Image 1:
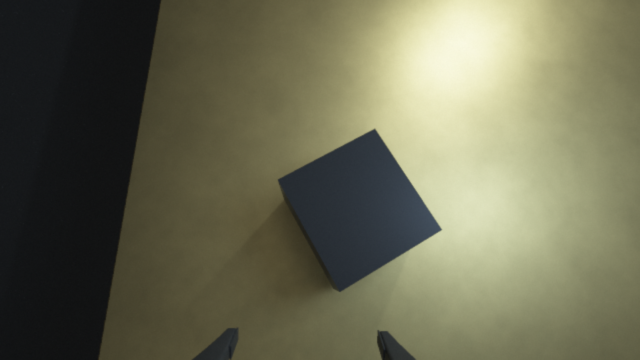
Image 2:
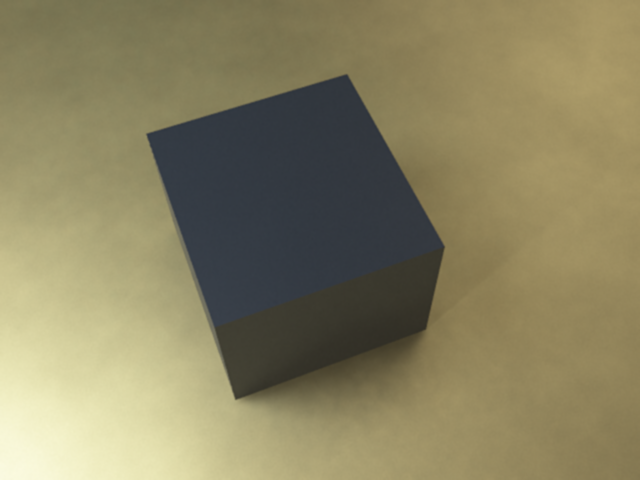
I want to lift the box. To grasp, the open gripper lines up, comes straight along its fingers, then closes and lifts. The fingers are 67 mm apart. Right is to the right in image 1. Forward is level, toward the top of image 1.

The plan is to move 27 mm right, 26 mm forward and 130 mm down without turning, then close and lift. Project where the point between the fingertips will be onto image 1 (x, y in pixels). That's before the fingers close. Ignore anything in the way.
(340, 278)

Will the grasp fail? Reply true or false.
true
